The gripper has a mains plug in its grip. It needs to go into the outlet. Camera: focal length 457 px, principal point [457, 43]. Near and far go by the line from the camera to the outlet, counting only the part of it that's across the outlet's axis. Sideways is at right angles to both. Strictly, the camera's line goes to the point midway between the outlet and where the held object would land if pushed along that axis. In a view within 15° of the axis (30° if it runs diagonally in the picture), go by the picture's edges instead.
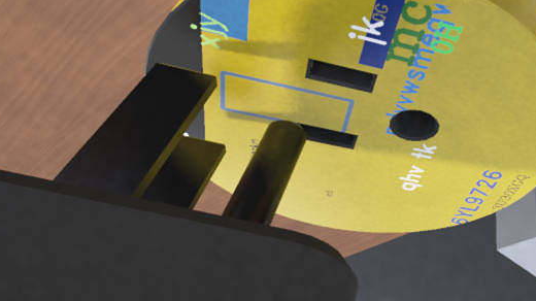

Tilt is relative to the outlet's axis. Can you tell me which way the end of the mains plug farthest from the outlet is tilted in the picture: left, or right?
Left
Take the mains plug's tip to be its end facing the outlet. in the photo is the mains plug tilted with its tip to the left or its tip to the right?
right
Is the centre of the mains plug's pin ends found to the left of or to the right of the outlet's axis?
Left
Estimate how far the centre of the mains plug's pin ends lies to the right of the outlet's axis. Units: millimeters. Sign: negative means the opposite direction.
-15.2
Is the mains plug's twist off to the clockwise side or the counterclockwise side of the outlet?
counterclockwise
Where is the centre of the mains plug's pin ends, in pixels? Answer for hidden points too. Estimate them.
[239, 118]
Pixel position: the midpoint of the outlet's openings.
[371, 116]
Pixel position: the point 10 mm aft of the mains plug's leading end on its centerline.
[195, 193]
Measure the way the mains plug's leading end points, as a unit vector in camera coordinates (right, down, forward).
[0.09, -0.64, 0.76]
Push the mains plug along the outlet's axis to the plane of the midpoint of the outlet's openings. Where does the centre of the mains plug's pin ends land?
[252, 91]
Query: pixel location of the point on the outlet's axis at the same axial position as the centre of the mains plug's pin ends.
[366, 144]
